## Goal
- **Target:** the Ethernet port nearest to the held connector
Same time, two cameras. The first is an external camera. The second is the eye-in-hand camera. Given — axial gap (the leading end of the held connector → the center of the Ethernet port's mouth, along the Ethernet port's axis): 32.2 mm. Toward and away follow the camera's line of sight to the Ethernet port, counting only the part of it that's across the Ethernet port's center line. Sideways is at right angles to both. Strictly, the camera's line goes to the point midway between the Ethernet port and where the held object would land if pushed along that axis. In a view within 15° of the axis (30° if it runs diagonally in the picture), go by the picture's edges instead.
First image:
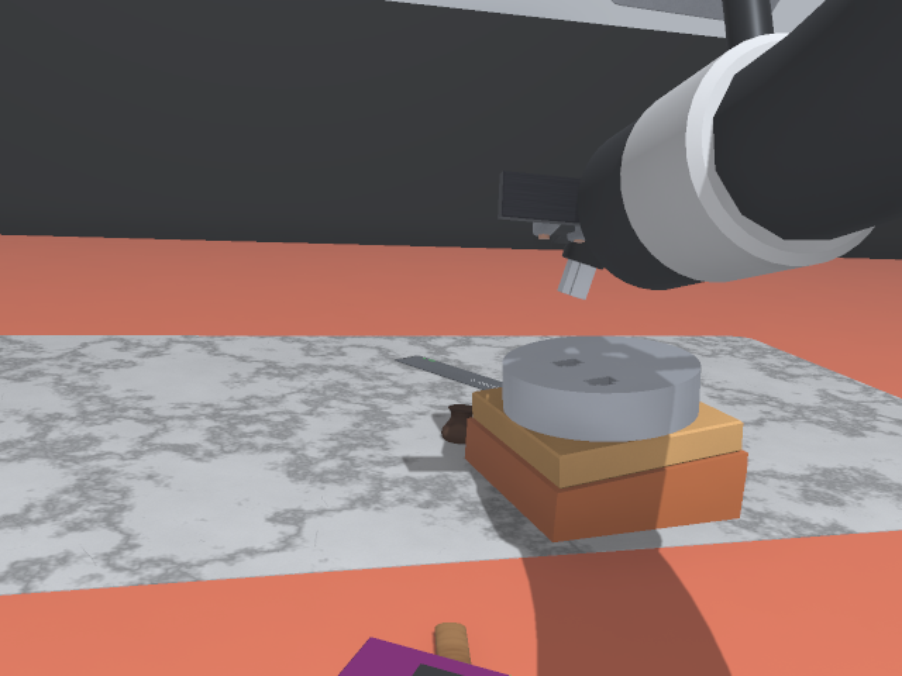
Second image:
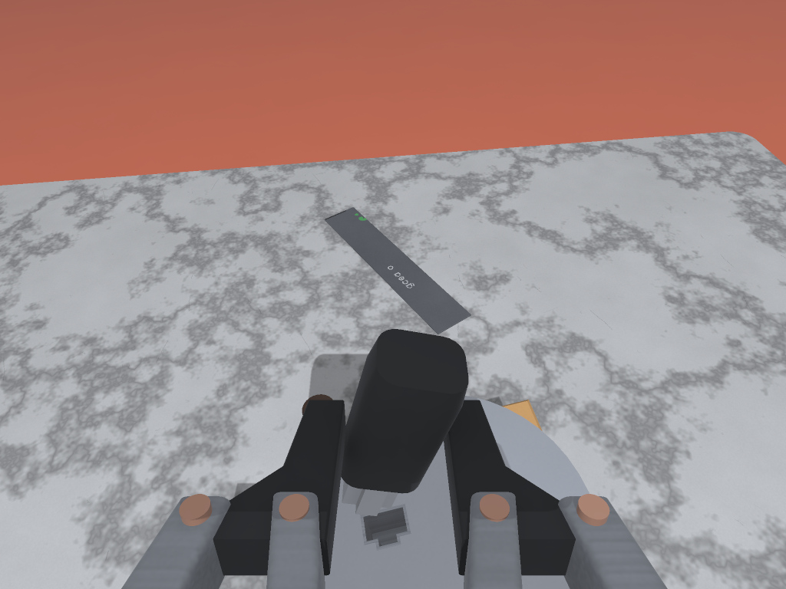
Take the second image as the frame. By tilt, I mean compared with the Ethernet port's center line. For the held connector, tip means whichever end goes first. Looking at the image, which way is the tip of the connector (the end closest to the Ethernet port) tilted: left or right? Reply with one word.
left

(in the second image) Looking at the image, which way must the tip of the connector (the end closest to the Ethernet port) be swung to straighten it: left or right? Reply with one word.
right

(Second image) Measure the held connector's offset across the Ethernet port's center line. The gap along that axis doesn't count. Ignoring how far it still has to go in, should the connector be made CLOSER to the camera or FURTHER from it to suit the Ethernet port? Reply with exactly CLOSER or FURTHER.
FURTHER

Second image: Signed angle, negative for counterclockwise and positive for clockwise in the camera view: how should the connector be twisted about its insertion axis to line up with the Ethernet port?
-11°

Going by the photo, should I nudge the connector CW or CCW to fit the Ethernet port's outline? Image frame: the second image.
Nudge it 11° CCW.

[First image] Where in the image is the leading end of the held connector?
[571, 295]

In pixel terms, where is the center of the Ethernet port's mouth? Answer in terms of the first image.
[566, 362]

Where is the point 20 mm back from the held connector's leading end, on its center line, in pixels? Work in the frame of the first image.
[586, 252]

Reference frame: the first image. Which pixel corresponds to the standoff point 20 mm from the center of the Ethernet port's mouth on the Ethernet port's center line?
[566, 320]

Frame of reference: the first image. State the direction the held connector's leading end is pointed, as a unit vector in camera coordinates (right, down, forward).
[-0.31, 0.94, 0.11]

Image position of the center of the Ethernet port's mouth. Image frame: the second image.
[385, 523]

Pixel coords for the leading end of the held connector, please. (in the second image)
[366, 492]

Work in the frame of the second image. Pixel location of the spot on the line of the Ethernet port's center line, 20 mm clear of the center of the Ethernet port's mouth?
[373, 497]

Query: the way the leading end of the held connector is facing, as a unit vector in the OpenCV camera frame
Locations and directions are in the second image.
[-0.23, 0.72, 0.65]

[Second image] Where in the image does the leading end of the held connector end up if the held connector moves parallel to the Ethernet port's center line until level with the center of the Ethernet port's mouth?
[387, 536]

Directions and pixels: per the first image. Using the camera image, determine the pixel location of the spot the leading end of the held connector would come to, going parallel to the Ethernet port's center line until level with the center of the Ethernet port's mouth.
[570, 364]

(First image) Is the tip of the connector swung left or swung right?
It's swung left.

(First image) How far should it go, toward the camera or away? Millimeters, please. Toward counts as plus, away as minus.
-3 mm

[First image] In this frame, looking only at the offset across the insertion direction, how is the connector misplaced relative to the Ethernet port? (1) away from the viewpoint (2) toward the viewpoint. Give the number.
2
